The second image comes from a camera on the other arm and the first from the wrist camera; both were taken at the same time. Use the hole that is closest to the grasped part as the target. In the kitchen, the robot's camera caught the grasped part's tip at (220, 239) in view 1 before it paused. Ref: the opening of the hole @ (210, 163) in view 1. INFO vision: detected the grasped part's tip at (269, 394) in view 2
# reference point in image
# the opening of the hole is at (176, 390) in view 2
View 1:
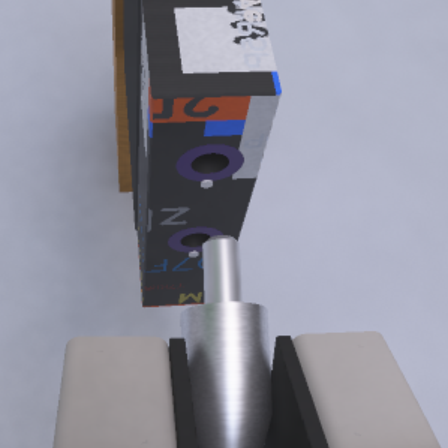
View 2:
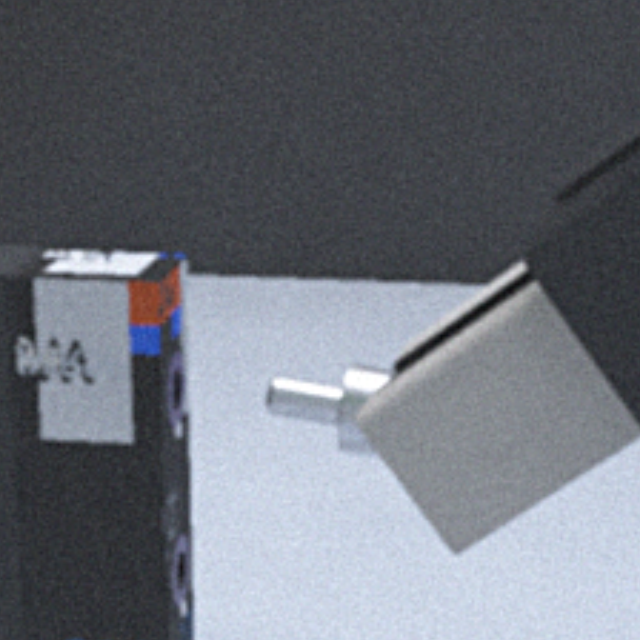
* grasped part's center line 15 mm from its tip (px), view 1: (225, 340)
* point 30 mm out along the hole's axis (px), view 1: (233, 349)
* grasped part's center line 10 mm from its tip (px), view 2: (339, 407)
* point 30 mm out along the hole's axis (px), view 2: (390, 399)
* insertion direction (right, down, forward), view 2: [-0.99, -0.06, 0.14]
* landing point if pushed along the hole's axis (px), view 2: (176, 390)
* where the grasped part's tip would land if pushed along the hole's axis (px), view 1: (211, 163)
